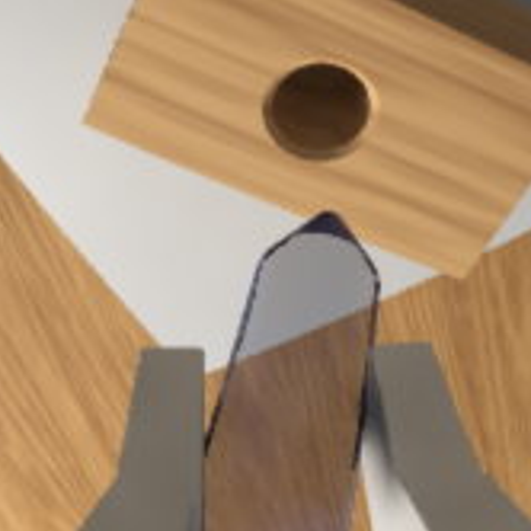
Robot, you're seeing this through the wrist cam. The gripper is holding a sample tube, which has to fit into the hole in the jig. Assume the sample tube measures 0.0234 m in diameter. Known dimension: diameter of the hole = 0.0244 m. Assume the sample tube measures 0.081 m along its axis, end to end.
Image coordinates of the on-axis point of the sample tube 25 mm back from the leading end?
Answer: (314, 297)
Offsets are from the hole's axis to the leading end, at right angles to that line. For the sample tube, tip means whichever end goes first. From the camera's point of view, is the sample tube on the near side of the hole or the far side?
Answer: The far side.
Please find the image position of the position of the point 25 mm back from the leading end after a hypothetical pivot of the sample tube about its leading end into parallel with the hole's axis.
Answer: (331, 301)
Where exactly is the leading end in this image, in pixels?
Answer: (329, 222)
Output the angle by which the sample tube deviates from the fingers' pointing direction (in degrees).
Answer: 13 deg
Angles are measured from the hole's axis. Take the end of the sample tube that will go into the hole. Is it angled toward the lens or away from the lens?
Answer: Away from the lens
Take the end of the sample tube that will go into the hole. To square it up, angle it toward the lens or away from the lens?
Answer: Toward the lens
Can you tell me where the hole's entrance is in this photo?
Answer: (321, 111)
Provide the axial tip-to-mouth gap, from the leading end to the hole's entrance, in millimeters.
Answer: 43.7 mm
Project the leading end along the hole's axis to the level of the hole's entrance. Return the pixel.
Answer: (325, 118)
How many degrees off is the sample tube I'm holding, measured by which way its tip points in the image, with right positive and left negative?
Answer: 7°
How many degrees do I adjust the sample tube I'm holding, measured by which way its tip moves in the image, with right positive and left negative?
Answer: -7°
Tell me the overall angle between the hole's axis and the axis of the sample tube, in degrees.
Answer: 7 deg
